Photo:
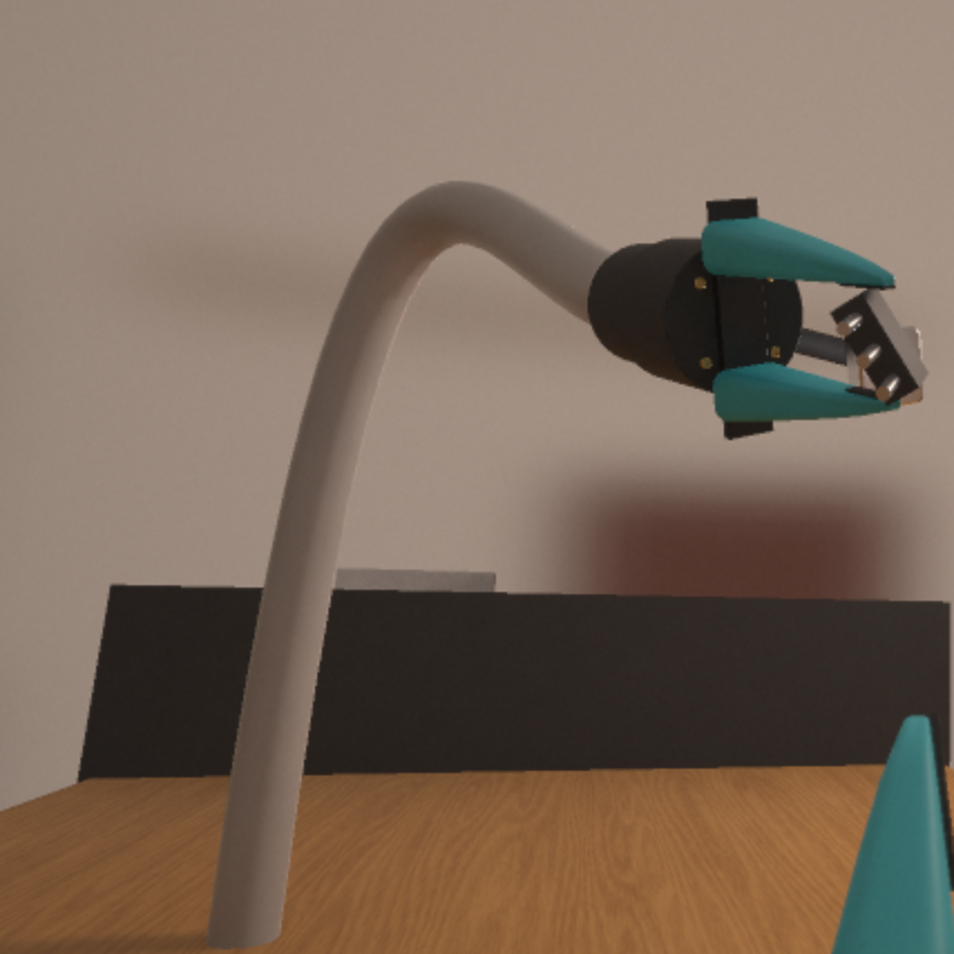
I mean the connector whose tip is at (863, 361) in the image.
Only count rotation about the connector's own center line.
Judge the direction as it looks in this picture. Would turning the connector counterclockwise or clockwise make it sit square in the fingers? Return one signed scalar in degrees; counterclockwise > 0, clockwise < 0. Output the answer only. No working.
-29

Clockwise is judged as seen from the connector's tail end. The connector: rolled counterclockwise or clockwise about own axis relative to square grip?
Clockwise
